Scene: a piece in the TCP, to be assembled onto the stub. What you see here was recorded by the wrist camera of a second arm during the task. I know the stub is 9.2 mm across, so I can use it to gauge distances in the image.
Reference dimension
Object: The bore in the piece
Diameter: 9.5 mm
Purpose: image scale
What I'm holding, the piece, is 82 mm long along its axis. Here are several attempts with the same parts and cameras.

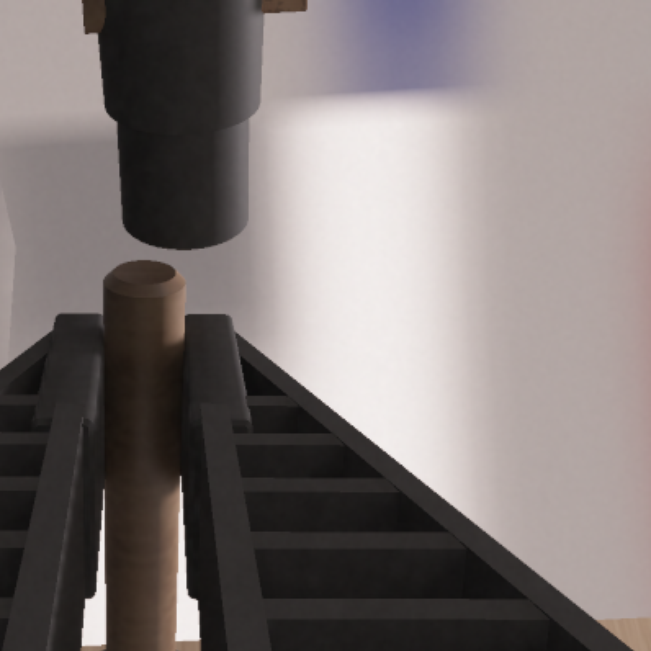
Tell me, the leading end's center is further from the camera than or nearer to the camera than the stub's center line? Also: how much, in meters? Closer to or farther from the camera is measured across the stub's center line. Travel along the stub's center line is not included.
0.0108 m further
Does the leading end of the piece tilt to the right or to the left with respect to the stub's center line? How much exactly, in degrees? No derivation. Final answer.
2.8° right
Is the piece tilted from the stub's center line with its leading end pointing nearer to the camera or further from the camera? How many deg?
7.3° further
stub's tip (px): (144, 272)
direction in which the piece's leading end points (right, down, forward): [0.03, 0.80, 0.61]

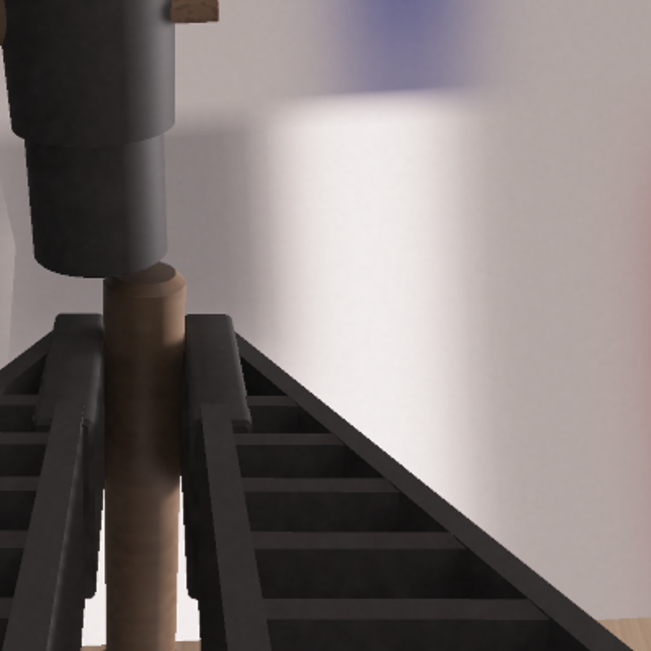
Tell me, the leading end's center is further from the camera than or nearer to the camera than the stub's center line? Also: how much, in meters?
0.0009 m further
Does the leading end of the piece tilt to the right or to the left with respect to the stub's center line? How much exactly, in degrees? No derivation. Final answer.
2.8° right
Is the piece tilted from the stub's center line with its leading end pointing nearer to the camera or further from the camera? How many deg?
0.6° nearer
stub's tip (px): (144, 272)
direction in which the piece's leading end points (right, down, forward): [0.03, 0.87, 0.49]

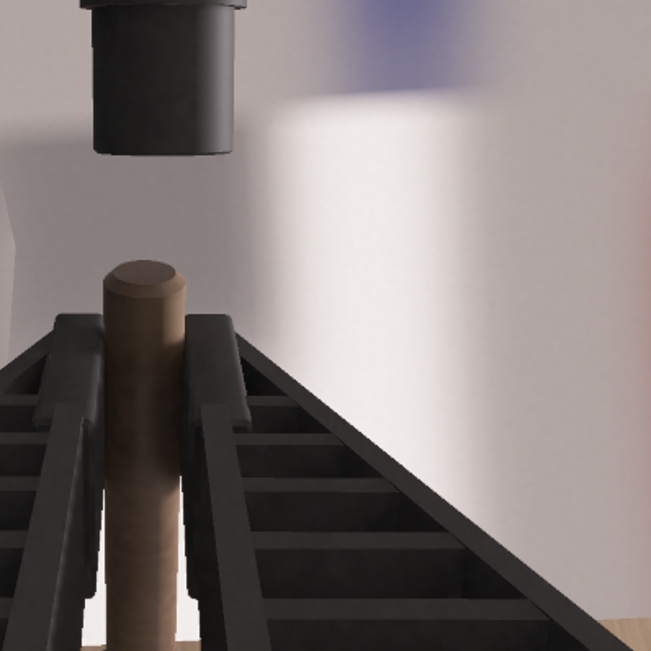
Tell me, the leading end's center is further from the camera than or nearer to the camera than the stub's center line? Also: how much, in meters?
0.0001 m further
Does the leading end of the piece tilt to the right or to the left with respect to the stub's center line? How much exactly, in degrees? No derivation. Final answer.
1.1° right
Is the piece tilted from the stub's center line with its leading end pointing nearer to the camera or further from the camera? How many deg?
14.9° nearer
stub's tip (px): (144, 272)
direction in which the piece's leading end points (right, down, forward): [0.00, 0.97, 0.26]

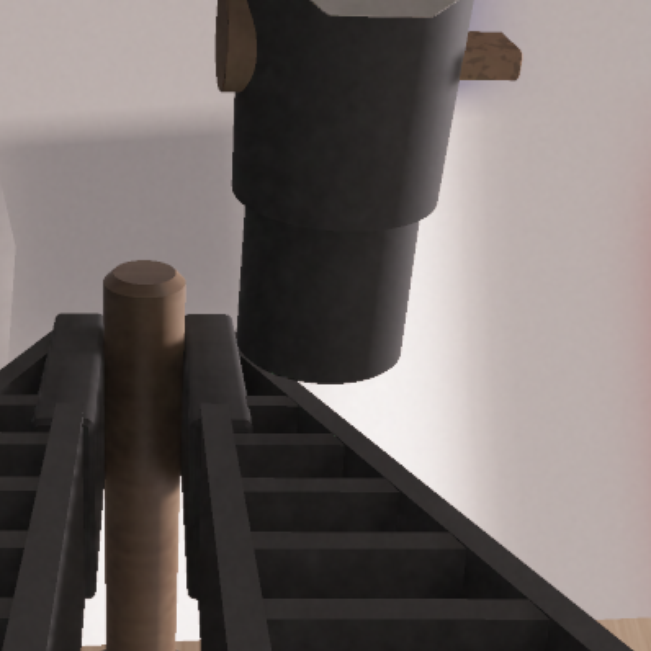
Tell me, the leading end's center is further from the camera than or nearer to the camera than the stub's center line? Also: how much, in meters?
0.0287 m nearer
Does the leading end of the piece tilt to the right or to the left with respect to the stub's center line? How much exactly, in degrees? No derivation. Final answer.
0.9° left
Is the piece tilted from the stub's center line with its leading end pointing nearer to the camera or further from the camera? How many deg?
1.8° further
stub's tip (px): (144, 272)
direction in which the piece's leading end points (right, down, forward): [-0.04, 0.85, 0.53]

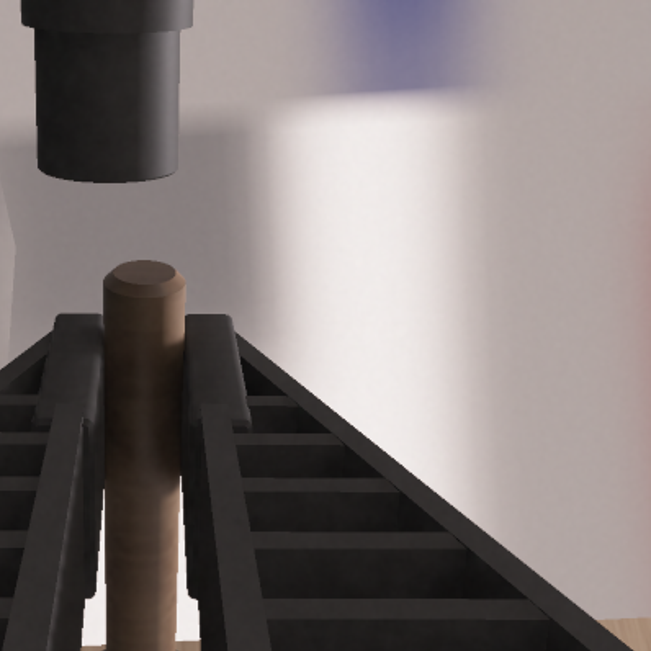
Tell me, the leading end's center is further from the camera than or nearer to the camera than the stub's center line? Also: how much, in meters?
0.0015 m nearer
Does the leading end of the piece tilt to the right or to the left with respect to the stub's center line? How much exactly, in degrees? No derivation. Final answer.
0.1° right
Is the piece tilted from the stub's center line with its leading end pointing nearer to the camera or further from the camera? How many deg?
7.1° nearer
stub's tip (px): (144, 272)
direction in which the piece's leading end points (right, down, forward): [-0.02, 0.92, 0.39]

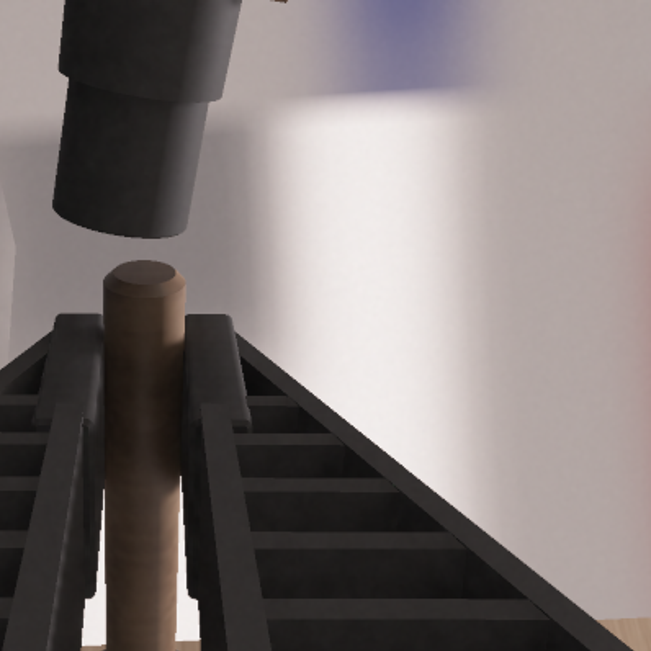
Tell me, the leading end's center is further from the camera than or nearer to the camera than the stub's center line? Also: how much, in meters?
0.0001 m nearer
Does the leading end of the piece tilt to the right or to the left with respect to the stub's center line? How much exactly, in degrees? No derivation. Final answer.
8.5° left
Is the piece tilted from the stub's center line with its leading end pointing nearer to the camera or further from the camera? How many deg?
5.4° nearer
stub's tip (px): (144, 272)
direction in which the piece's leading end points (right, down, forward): [-0.17, 0.90, 0.41]

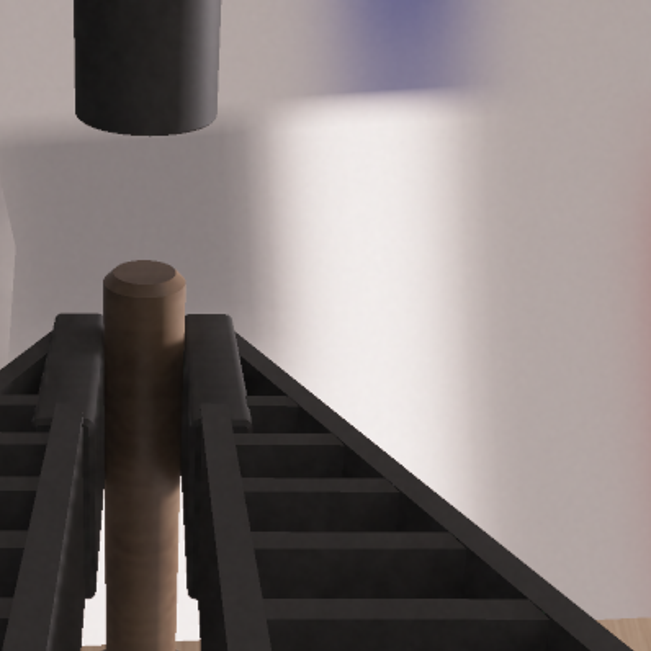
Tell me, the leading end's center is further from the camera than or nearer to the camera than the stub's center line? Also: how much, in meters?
0.0000 m
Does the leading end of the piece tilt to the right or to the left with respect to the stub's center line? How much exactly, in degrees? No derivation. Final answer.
0.0°
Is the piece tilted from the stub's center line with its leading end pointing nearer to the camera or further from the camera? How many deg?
0.0°
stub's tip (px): (144, 272)
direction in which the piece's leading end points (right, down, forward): [-0.02, 0.87, 0.50]

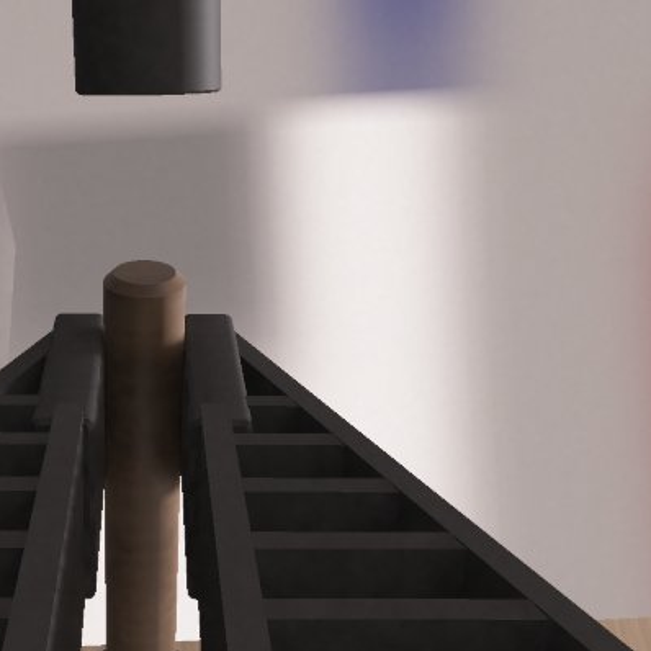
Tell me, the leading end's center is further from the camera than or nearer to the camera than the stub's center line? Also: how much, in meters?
0.0028 m nearer
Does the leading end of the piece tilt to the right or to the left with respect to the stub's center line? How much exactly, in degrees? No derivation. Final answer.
2.2° right
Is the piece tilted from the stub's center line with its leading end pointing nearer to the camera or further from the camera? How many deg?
13.2° nearer
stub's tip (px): (144, 272)
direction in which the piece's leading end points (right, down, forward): [0.02, 0.96, 0.29]
